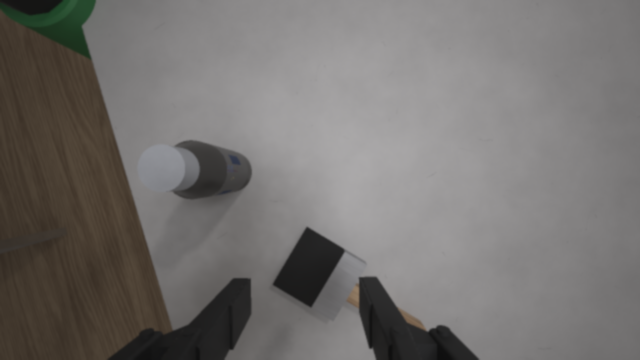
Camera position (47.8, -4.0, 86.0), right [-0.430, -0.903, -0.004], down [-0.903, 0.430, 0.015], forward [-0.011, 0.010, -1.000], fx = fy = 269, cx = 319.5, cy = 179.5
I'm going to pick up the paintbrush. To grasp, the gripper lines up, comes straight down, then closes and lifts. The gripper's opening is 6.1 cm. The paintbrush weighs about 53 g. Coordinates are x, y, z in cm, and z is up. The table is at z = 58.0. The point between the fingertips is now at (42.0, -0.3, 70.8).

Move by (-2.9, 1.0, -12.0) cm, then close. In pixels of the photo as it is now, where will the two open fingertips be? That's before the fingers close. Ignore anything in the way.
(285, 272) and (345, 271)

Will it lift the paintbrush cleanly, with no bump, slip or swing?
No.
